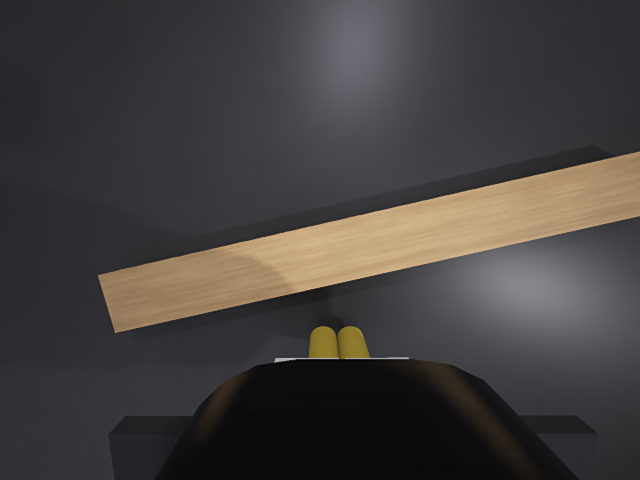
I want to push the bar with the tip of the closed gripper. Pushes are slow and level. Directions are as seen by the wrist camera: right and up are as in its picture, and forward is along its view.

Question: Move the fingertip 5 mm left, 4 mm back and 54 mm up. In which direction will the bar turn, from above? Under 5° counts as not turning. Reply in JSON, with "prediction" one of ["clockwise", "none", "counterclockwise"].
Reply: {"prediction": "clockwise"}

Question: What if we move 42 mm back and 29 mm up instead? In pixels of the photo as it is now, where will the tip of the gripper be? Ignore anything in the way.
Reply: [346, 300]

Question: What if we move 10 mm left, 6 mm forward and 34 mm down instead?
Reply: [315, 400]

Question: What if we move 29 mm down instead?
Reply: [336, 397]

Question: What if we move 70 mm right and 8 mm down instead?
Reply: [481, 353]
